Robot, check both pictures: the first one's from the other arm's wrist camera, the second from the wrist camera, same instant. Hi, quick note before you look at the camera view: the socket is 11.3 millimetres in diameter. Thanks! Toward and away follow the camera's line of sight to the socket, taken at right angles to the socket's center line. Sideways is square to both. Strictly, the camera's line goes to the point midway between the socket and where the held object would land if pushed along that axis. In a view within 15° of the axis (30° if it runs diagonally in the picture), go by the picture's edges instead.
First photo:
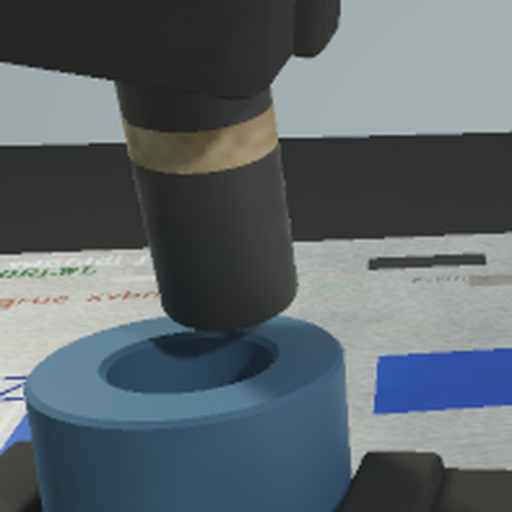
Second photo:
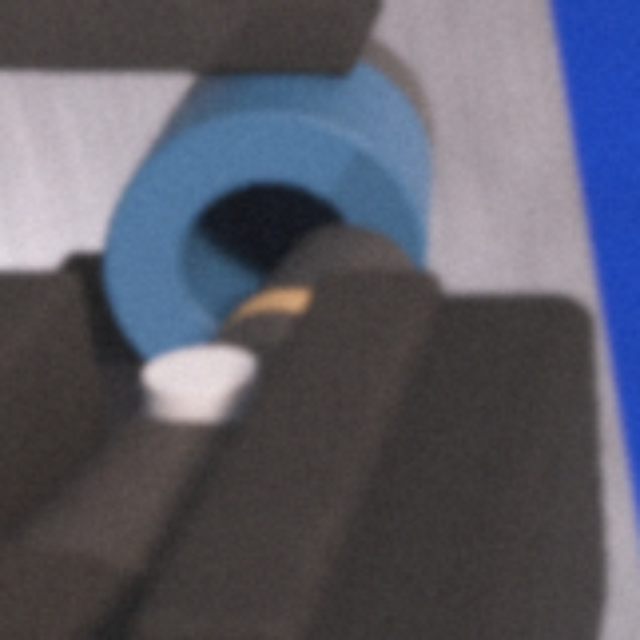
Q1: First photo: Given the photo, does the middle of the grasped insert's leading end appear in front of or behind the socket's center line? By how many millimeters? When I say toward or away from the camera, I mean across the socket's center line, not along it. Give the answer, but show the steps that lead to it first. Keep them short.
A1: The first photo: tip at (231, 298), socket at (191, 359)
The second photo: tip at (351, 290), socket at (267, 262)
Let g be the gap along the axis, d the offset away from the first photo's camera, and s the offset to the right in the first photo
s ≈ 3.2 mm
In the first photo it looks 4.3 mm out along the axis: 0.93 g + 0.36 d - 0.01 s = 4.3
In the second photo it looks 5.9 mm across the axis (right is positive): 0.78 d + 0.63 s = 5.9
Solving: g = 2.7 mm, d = 5.0 mm
So: Behind, 5.0 mm
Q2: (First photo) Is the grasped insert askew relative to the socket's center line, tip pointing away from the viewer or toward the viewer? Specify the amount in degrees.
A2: Away, 11 degrees
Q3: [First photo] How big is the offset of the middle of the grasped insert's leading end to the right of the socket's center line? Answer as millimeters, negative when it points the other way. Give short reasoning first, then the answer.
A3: Tip at (231, 298), socket at (191, 359)
Gap along the axis ≈ 2.7 mm
Pushed straight in, it lands at (235, 331)
Its miss has a component of 46.6 px to the right
Scale that way ≈ 14.34 px/mm
Offset = 46.6 / 14.34 = 3.2 mm
So: 3.2
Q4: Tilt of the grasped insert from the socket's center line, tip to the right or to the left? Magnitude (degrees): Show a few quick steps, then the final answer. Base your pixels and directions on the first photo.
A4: Tip at (231, 298)
10 mm back along its center line: (210, 178)
If it were straight, that would be at (219, 169)
The difference has a component of 10.1 px to the left
At about 14.68 px/mm, that's 10.1 / 14.68 = 0.7 mm
Its tail end leans asin(0.7 / 10) = 4° that way, so its tip points to the right
So: Right, 4 degrees
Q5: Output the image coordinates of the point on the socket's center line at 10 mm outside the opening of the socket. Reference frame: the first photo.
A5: (176, 225)
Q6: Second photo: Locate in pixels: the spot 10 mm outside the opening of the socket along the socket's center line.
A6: (250, 317)
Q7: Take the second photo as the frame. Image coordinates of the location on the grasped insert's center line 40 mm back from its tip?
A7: (112, 618)
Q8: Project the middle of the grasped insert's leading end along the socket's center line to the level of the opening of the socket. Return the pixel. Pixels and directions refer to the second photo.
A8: (354, 276)
